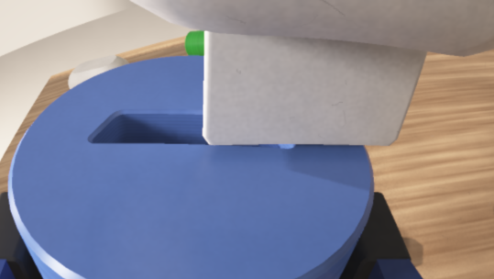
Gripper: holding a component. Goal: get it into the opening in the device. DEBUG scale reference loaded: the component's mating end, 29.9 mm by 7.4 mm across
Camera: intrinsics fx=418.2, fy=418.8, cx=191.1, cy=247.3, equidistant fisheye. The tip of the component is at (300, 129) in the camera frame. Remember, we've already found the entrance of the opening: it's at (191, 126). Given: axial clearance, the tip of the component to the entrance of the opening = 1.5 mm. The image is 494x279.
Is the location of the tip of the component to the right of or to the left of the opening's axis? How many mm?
right, 17 mm

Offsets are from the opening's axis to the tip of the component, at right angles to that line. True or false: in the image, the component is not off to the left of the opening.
True

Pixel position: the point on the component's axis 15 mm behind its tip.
(317, 38)

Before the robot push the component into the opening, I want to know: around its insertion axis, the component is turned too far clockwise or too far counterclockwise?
Too far counterclockwise

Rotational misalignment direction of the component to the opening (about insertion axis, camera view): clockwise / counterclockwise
counterclockwise

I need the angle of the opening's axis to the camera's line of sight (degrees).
53 degrees

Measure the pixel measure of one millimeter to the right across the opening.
6.5

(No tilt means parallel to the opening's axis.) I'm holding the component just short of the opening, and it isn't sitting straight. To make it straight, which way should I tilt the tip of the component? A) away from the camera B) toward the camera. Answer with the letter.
A

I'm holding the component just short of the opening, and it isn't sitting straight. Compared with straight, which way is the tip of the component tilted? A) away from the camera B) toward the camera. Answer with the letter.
B

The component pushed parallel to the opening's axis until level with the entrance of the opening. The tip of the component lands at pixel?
(298, 137)
